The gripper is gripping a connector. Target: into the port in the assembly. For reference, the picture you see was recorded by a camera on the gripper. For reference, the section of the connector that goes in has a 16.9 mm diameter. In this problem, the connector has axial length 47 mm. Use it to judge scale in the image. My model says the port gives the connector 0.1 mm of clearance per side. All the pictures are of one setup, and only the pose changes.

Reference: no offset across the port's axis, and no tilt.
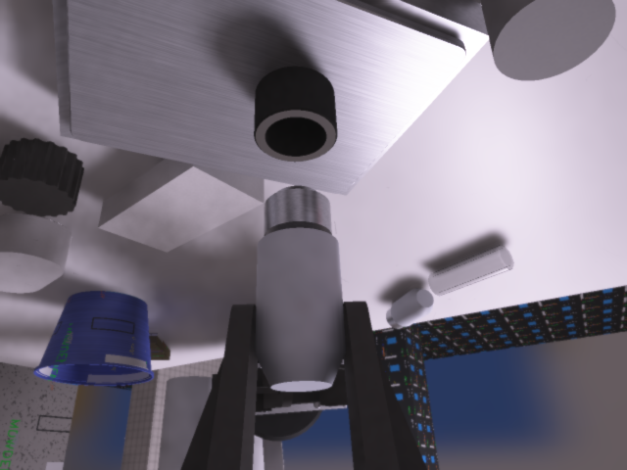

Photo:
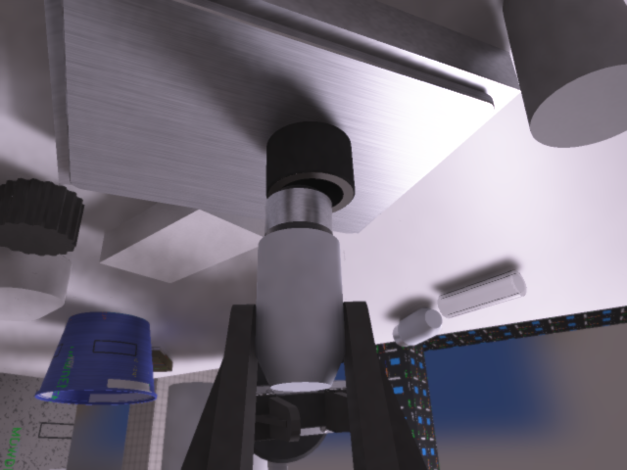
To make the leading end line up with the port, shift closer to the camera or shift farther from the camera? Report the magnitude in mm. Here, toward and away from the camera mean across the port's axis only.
Farther, 1.0 mm

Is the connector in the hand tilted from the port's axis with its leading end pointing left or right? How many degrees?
Right, 1°

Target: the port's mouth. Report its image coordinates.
(310, 196)

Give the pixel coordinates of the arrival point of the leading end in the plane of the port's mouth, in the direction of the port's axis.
(298, 194)

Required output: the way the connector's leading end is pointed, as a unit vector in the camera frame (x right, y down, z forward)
[-0.03, -0.90, 0.44]

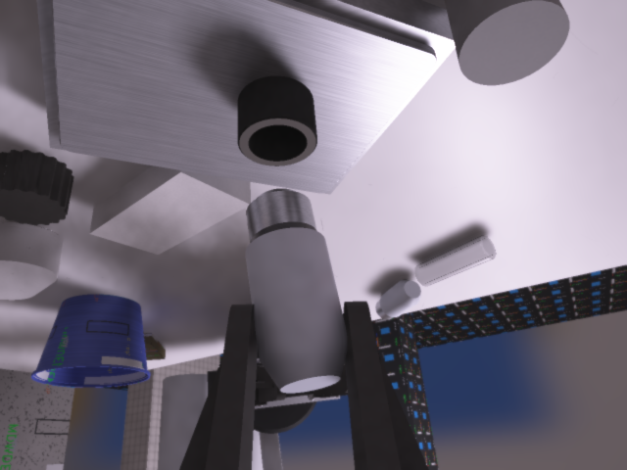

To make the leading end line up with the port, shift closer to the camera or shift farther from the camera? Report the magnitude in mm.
Farther, 5.2 mm

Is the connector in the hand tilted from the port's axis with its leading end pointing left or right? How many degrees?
Left, 6°

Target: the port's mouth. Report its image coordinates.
(278, 143)

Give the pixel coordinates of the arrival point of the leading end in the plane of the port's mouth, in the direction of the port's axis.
(274, 132)

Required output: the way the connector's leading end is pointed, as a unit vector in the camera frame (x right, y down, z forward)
[-0.19, -0.86, 0.48]
